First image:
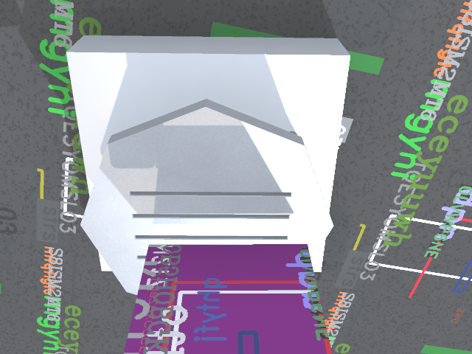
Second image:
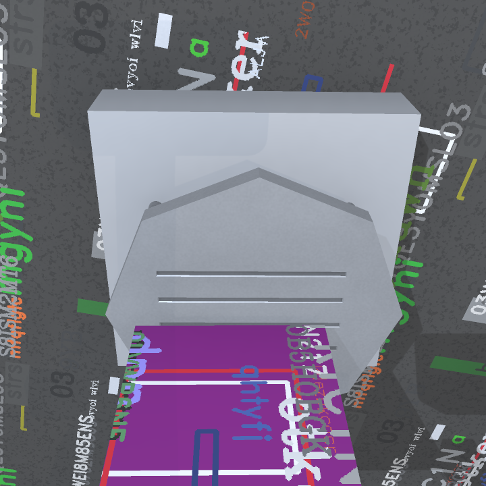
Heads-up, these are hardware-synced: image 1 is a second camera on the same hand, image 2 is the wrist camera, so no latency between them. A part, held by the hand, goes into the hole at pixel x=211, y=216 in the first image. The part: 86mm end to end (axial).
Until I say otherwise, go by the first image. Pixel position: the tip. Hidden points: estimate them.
[228, 245]
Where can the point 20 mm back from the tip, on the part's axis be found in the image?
[228, 285]
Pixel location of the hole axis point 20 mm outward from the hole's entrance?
[209, 253]
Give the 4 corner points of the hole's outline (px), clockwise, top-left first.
[135, 214], [285, 215], [285, 218], [136, 217]
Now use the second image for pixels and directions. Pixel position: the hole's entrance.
[250, 325]
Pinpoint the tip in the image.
[230, 326]
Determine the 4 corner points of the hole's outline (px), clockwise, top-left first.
[163, 323], [336, 323], [335, 326], [163, 326]
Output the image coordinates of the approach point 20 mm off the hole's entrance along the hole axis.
[252, 370]
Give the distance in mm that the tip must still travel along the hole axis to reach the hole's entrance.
8.3 mm
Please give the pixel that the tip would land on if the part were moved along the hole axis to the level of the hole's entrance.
[230, 308]
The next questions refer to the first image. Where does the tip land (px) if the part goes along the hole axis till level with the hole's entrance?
[228, 230]
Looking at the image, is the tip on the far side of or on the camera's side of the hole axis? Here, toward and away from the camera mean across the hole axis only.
far side
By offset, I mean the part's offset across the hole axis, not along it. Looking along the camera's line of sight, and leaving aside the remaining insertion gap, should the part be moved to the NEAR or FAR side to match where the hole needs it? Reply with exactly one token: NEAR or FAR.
NEAR
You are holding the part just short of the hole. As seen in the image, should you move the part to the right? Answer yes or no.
No
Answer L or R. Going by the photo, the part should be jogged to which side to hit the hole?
L
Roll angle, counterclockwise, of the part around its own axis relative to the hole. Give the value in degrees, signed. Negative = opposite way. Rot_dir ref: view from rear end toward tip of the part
0
